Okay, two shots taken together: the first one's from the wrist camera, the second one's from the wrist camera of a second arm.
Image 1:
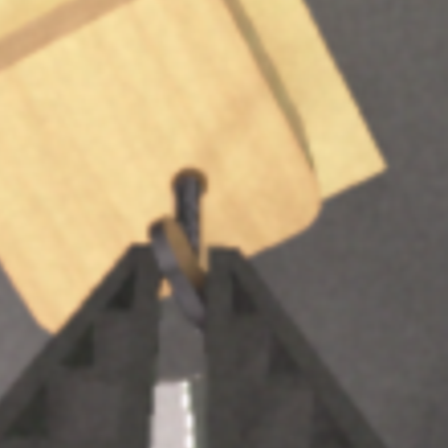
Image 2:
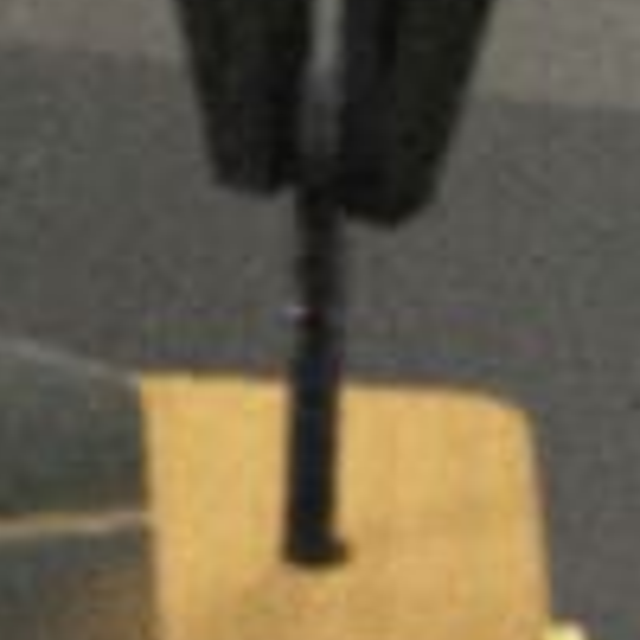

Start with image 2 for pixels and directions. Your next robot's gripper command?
It's lined up and straight, so push it straight in.
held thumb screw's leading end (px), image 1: [187, 188]
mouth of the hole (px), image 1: [189, 186]
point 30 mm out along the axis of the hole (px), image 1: [187, 278]
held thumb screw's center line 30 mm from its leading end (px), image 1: [185, 281]
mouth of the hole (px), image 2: [314, 551]
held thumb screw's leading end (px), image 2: [308, 550]
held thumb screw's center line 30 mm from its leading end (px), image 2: [323, 129]
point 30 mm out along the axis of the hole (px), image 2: [329, 131]
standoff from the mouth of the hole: 0.2 mm
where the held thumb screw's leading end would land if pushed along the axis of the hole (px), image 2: [308, 552]
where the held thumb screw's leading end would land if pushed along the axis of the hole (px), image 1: [187, 188]
